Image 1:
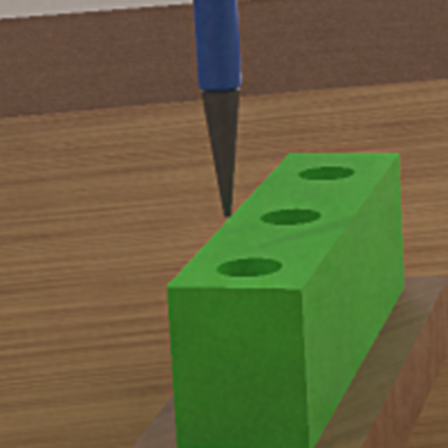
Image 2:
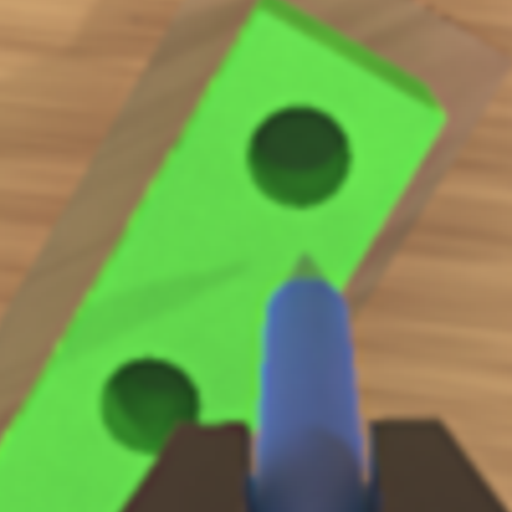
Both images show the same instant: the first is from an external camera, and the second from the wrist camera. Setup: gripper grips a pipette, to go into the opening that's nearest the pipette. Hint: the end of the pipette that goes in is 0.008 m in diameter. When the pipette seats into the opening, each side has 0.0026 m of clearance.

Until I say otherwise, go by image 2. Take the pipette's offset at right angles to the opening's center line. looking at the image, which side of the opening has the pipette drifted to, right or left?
right
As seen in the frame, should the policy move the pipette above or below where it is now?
Above
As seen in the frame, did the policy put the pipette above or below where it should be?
Below
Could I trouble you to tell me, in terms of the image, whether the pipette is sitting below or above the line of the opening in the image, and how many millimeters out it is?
Below, 11 mm
